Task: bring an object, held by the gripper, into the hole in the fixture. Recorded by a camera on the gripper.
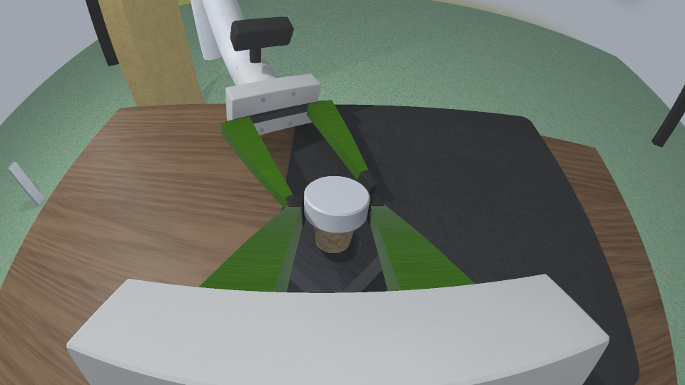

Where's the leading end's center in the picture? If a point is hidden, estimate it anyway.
[332, 240]

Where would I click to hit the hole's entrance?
[339, 244]

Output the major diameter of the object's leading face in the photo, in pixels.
34

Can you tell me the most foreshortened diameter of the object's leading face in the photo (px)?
24

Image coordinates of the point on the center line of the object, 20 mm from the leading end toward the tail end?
[335, 218]

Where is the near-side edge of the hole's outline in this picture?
[340, 262]

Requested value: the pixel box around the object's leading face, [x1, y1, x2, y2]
[315, 229, 349, 253]

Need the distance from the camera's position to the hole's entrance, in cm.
20.3 cm

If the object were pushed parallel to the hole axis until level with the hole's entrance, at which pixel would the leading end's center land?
[332, 244]

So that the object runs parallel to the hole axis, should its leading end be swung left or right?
Right

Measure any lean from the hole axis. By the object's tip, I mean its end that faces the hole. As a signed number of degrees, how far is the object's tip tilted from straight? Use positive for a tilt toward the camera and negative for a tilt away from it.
+14°

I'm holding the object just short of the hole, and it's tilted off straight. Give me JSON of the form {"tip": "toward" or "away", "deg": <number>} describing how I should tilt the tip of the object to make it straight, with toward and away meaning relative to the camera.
{"tip": "away", "deg": 14}
